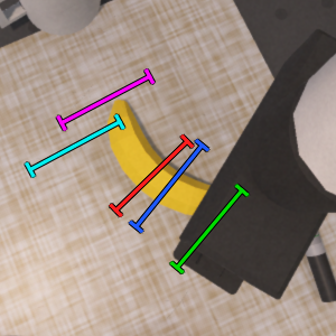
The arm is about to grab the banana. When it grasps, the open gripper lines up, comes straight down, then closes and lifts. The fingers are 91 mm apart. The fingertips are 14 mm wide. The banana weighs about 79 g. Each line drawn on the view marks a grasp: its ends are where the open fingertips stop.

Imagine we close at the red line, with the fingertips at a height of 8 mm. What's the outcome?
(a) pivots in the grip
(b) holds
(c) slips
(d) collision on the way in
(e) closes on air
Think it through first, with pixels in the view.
Open fingertips: [115, 210] and [187, 141]
Way in: clear.
The fingers overlap it by 21 mm from their tips.
Width at the pads: 34 mm
Once gripped, the pads press on it about 5° from head-on.
Weight: about 79 g
Center of mass: [157, 169], 8 mm horizontally from the middle of where it's gripped
The pads can hold that.
Answer: b
